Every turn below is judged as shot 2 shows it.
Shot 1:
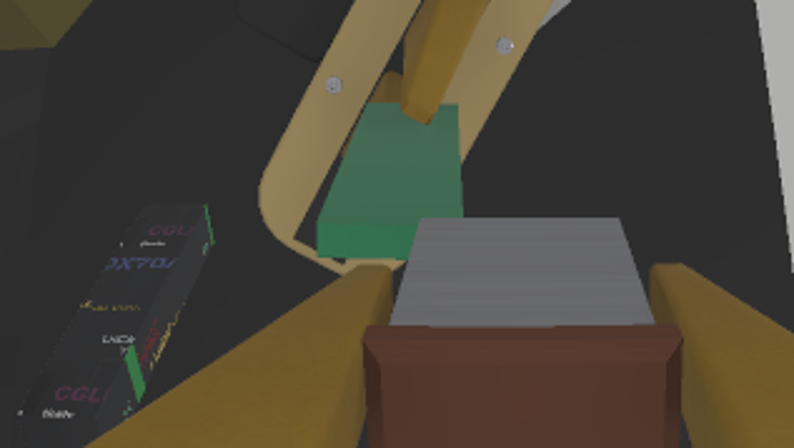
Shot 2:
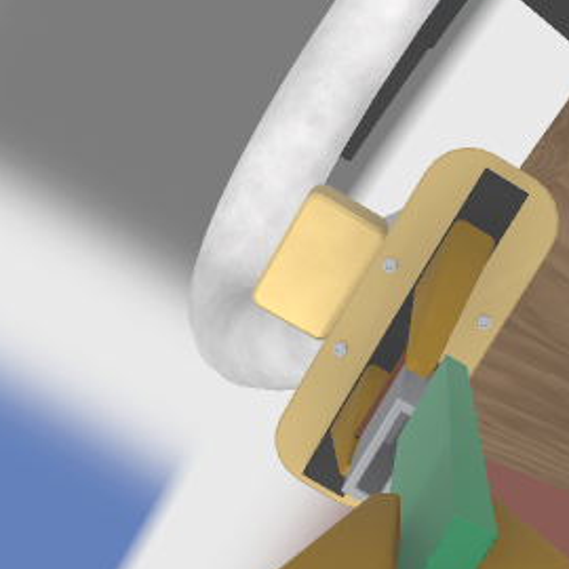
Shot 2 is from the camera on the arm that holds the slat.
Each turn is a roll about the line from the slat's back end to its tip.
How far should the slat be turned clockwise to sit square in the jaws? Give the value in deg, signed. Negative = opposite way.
-28
